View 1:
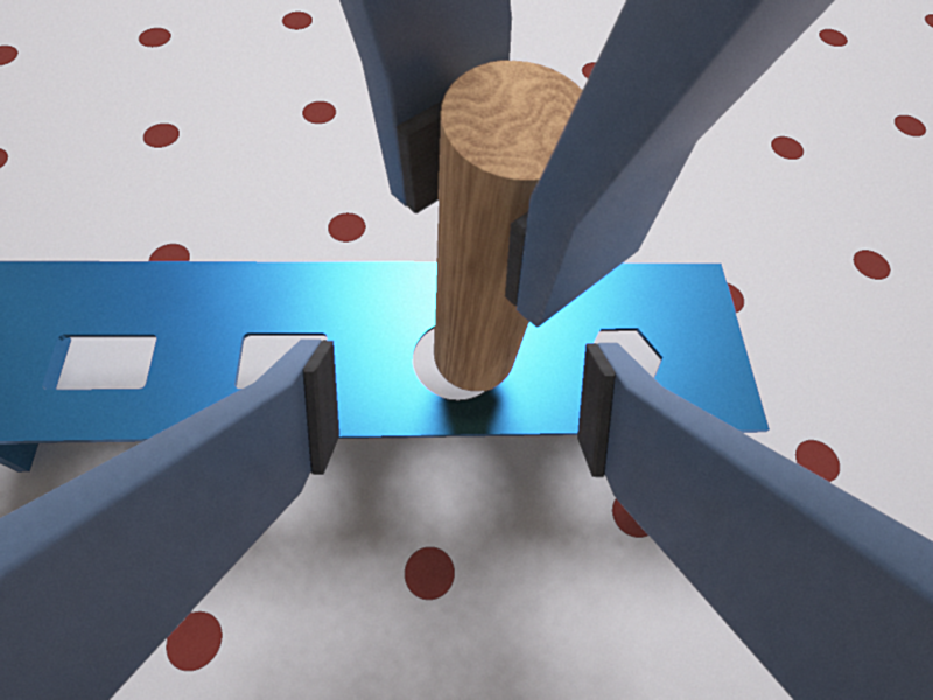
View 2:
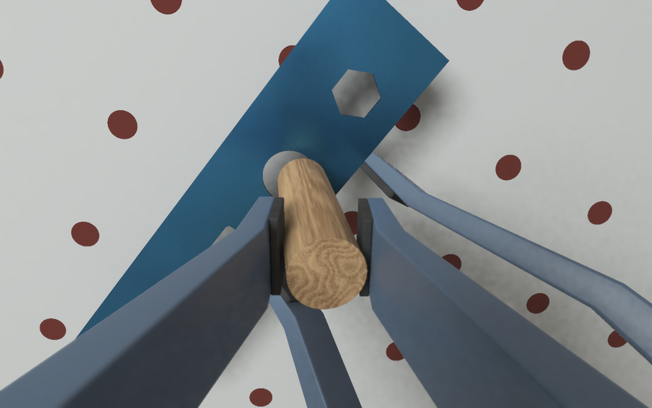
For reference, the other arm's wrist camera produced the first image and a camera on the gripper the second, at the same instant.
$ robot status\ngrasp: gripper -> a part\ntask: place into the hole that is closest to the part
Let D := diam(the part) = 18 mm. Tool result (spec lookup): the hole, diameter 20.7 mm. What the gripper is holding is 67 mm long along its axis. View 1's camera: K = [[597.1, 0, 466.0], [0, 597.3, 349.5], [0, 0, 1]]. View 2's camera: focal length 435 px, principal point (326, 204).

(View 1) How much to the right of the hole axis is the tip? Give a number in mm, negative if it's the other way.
4
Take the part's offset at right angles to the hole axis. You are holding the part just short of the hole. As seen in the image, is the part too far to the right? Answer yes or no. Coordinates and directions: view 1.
Yes
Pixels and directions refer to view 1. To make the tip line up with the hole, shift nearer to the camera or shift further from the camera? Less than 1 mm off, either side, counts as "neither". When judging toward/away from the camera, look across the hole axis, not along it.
Further
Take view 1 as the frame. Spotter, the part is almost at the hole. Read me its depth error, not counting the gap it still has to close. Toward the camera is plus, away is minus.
+3 mm
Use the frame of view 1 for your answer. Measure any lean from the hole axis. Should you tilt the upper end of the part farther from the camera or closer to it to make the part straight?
farther
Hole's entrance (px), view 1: (456, 358)
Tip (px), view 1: (474, 352)
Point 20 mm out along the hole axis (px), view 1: (460, 313)
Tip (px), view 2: (302, 182)
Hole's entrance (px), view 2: (289, 177)
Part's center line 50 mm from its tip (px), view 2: (318, 241)
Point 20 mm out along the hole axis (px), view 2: (288, 192)
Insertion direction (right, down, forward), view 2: [-0.07, -0.31, 0.95]
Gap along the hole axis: 9 mm
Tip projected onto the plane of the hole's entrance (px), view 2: (302, 175)
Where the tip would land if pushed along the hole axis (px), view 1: (472, 371)
